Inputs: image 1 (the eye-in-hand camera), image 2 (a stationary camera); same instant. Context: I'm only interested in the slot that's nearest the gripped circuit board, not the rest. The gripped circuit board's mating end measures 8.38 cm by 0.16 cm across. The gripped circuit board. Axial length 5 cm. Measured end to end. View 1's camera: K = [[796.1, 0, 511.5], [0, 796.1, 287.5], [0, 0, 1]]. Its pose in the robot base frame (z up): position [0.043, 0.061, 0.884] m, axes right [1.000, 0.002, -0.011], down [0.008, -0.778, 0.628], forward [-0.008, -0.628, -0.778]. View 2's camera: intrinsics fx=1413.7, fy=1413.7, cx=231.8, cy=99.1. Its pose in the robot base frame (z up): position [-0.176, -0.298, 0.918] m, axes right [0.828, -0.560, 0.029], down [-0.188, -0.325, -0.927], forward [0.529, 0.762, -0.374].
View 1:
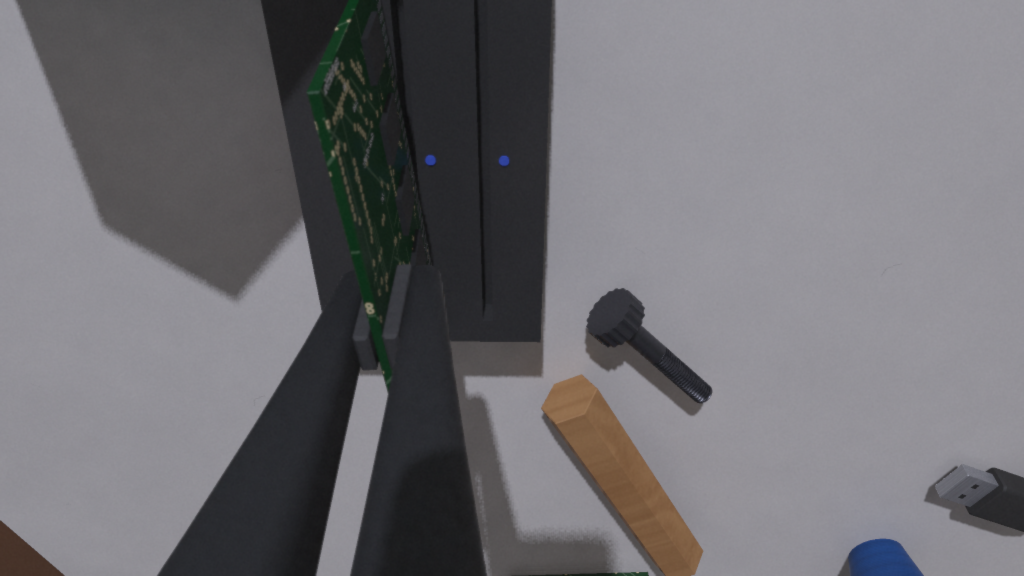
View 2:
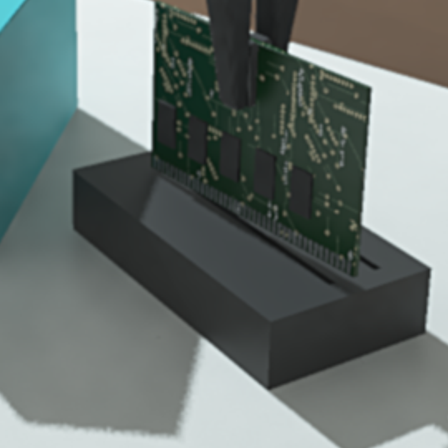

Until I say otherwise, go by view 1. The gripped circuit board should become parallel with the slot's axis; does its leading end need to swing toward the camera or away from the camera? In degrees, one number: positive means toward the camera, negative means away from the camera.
1.2
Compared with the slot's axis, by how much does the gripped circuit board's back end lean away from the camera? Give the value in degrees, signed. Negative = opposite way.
-1.2
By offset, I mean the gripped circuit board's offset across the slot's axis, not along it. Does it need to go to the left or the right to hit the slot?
left
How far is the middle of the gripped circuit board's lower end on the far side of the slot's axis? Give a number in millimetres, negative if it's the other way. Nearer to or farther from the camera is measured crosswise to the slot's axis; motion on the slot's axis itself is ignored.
4.1
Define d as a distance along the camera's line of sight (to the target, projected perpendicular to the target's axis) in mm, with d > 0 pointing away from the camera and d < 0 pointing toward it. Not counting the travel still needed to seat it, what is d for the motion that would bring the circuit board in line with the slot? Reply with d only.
-4.1
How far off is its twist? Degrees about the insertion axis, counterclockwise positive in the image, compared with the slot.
+5.5
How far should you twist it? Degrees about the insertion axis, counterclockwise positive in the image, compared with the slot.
-5.5
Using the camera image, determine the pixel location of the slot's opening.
(410,159)
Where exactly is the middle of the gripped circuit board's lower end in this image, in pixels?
(412,182)
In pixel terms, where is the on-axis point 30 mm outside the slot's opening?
(391,249)
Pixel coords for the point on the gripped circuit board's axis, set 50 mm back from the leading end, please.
(382,353)
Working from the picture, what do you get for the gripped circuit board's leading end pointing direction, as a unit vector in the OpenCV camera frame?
[-0.01, -0.62, 0.79]
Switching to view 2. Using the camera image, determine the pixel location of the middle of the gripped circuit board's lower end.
(246,217)
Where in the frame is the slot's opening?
(236,217)
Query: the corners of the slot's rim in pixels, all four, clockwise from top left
(154,164), (161,162), (333,280), (325,283)
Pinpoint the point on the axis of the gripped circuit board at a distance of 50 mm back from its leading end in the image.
(254,40)
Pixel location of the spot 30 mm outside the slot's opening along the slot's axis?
(240,115)
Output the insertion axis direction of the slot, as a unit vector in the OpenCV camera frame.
[-0.03, 0.93, 0.37]
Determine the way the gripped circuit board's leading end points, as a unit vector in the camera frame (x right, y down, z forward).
[-0.04, 0.94, 0.35]
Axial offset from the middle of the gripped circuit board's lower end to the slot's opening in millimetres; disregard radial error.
1.8 mm
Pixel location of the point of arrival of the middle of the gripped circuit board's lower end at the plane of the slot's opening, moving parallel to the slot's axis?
(246,223)
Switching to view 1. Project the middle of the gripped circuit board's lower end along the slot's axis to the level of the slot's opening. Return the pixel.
(413,178)
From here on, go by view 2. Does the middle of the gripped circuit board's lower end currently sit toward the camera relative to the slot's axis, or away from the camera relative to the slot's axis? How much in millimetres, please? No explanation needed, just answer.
toward, 3.4 mm
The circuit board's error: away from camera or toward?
Toward the camera.
